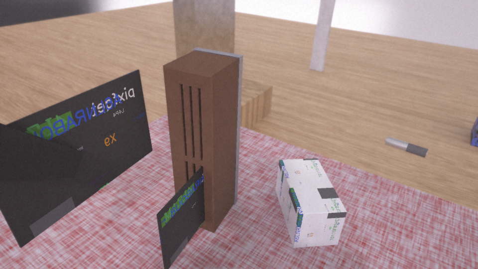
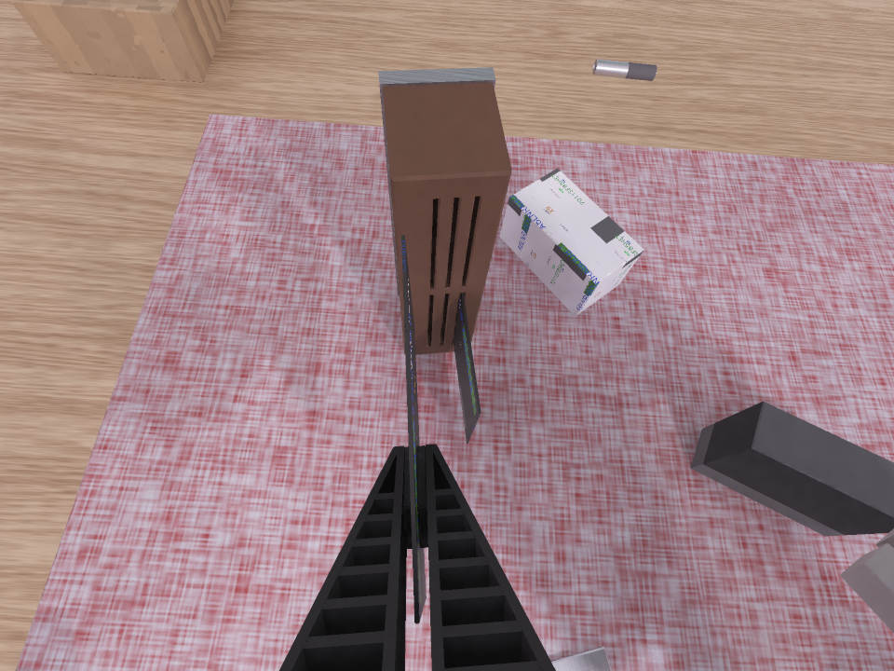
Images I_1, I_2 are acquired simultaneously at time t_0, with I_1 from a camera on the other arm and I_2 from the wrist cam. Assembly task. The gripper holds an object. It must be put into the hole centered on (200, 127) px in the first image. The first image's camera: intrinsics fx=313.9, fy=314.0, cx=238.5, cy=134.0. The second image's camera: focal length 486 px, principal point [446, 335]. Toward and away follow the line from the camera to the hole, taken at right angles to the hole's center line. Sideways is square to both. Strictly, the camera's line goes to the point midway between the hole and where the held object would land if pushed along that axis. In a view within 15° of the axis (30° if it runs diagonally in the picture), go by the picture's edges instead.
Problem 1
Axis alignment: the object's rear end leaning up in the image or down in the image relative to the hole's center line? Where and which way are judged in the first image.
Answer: up
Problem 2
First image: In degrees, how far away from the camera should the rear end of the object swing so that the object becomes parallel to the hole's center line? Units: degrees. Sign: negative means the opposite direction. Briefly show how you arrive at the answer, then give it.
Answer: Tip at [146, 112]
50 mm back along its center line: [74, 154]
If it were straight, that would be at [78, 155]
The difference has a component of 2.1 px farther from the camera
At about 1.1 px/mm, that's 2.1 / 1.1 = 1.9 mm
Its rear end leans asin(1.9 / 50) = 2° that way, so its tip points closer to the camera
So: -2
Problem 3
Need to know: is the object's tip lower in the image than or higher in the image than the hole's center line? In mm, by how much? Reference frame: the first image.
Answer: higher, 27.3 mm
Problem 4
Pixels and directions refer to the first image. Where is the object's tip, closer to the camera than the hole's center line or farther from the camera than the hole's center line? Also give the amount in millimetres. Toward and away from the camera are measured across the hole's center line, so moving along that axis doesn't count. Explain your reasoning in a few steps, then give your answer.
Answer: The first image: tip at [146, 112], hole at [200, 127]
The second image: tip at [408, 287], hole at [469, 248]
Let g be the gap along the axis, d the offset away from the first image's camera, and s the offset downward in the first image
s ≈ -27.3 mm
In the first image it looks 18.5 mm out along the axis: 0.67 g + 0.74 d + 0.07 s = 18.5
In the second image it looks -20.1 mm across the axis (right is positive): -0.85 d + 0.53 s = -20.1
Solving: g = 23.1 mm, d = 6.6 mm
So: farther, 6.6 mm
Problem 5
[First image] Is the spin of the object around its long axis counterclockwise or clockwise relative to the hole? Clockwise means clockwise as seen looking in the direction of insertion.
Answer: counterclockwise
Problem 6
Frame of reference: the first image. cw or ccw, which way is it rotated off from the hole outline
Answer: ccw
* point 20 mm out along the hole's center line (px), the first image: [183, 141]
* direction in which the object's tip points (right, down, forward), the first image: [0.46, -0.45, 0.77]
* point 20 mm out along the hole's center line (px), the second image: [477, 297]
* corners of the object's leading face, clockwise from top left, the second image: [401, 237], [405, 237], [414, 323], [411, 323]
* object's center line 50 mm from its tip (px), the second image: [415, 452]
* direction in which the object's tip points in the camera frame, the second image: [-0.07, -0.91, 0.41]
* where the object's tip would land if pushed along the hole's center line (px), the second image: [403, 225]
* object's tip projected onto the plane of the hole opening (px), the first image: [168, 98]
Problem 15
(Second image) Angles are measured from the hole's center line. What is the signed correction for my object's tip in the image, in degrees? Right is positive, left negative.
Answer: -3°
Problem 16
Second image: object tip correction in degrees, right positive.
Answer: -3
